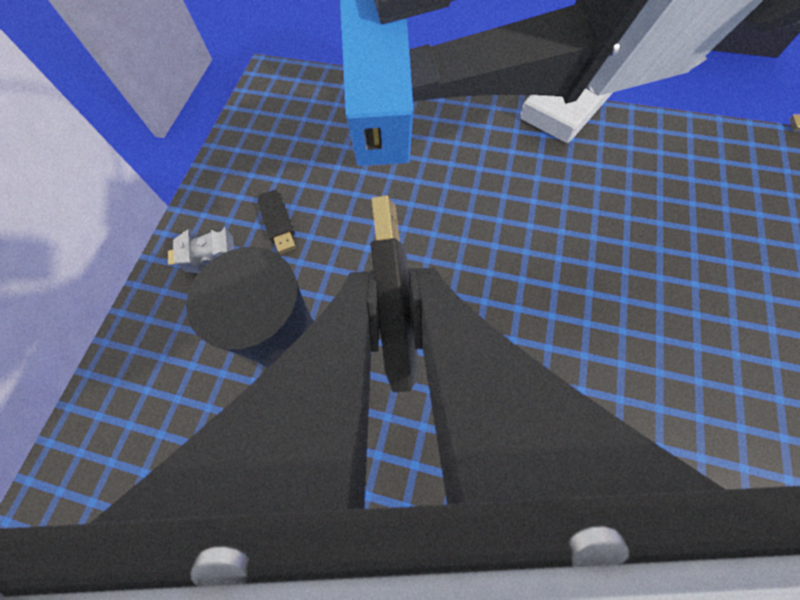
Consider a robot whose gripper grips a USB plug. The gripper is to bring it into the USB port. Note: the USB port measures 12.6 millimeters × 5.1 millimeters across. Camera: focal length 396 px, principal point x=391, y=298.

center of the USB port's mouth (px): x=373, y=139
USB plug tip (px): x=384, y=201
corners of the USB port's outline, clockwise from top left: x=363, y=128, x=381, y=127, x=382, y=149, x=366, y=150
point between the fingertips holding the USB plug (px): x=393, y=292
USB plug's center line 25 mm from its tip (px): x=394, y=289
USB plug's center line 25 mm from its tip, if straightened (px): x=389, y=289
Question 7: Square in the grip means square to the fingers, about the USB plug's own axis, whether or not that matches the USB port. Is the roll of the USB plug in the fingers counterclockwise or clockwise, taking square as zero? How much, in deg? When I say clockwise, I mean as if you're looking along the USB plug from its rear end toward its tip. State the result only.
10.4 deg counterclockwise
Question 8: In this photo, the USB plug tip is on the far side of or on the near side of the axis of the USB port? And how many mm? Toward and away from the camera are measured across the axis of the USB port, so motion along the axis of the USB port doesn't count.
3.7 mm to the near side
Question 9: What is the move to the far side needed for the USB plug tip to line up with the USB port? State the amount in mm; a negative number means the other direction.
3.7
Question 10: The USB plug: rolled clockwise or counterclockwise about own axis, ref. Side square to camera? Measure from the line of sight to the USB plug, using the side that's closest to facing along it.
counterclockwise
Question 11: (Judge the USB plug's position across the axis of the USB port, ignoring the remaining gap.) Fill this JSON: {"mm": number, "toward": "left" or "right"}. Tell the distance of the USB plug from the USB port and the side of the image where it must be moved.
{"mm": 2.0, "toward": "left"}
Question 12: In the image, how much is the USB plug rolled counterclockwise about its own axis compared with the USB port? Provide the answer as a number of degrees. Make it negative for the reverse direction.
10.5
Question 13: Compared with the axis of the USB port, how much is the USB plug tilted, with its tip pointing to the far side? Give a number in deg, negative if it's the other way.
-5.5
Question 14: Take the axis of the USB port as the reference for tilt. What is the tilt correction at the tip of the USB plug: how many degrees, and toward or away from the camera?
5.5° away from the camera
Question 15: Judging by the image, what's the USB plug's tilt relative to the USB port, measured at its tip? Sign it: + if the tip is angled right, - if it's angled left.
-3.0°
